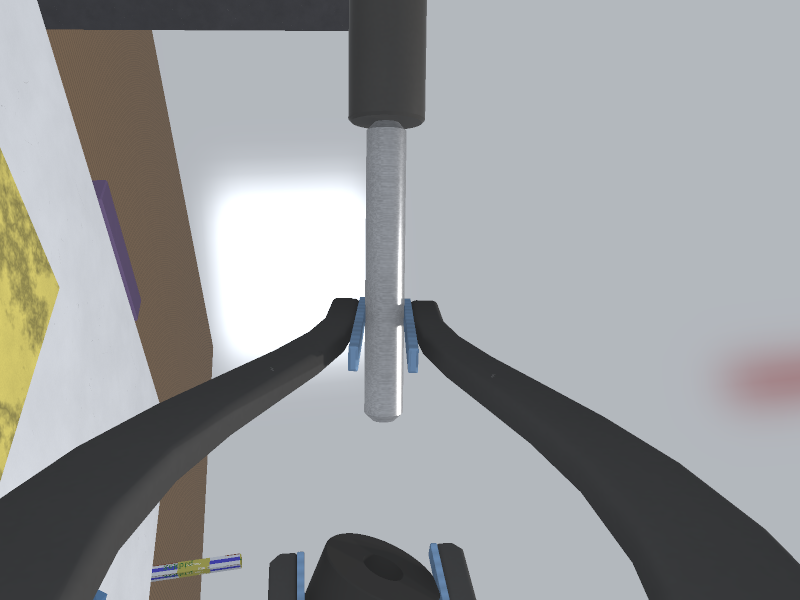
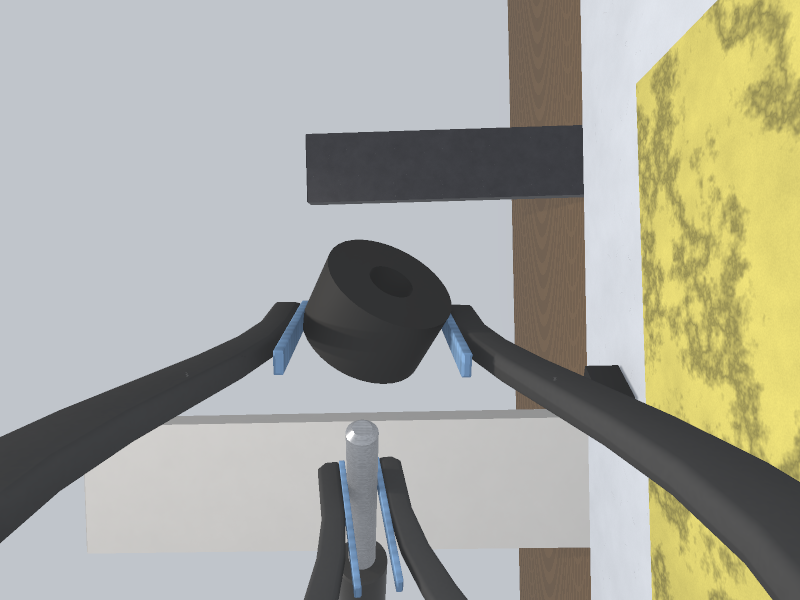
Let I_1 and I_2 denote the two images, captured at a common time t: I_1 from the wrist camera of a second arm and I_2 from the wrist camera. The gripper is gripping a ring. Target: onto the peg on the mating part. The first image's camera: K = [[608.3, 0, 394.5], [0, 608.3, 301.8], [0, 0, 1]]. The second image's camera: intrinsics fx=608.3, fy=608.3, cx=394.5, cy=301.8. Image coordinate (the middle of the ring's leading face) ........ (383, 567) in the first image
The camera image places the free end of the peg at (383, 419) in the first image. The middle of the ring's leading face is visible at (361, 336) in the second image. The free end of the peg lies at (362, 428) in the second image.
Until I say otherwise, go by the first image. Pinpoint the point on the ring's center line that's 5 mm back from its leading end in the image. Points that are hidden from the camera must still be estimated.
(374, 588)
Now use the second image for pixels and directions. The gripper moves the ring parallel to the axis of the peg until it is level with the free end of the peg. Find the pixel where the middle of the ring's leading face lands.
(361, 434)
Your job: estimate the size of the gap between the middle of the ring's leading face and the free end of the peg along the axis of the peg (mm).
31.2 mm
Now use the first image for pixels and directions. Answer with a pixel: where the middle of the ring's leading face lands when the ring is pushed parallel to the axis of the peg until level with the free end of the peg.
(384, 421)
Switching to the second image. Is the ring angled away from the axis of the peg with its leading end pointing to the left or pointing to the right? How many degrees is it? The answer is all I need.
Left, 22°
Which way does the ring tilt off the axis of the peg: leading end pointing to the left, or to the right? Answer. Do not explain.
Left
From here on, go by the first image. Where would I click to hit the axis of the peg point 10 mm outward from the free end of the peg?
(382, 465)
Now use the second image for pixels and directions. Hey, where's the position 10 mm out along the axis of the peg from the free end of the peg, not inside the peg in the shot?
(362, 399)
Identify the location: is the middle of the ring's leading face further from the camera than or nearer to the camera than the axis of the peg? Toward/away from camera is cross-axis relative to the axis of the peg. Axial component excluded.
Nearer
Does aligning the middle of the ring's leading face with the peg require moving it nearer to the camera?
No
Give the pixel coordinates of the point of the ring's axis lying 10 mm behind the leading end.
(380, 301)
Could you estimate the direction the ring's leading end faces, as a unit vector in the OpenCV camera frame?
[-0.40, 0.73, 0.55]
